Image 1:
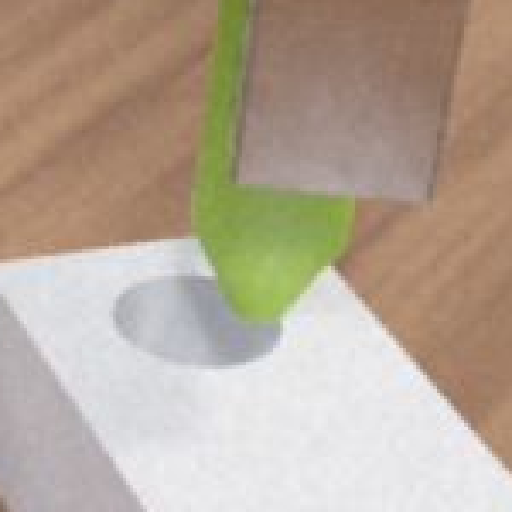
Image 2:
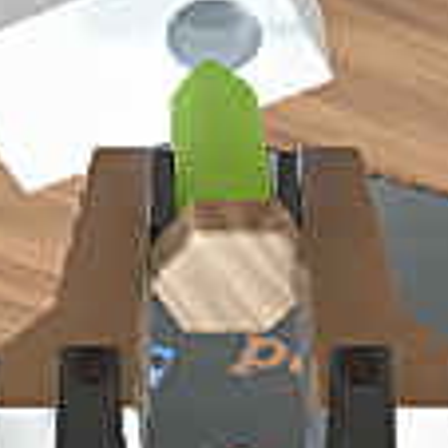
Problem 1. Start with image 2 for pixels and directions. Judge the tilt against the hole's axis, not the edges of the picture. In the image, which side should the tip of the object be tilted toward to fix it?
Right
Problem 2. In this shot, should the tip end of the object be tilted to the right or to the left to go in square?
It should be tilted to the right.
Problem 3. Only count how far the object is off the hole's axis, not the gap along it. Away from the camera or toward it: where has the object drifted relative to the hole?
Away from it
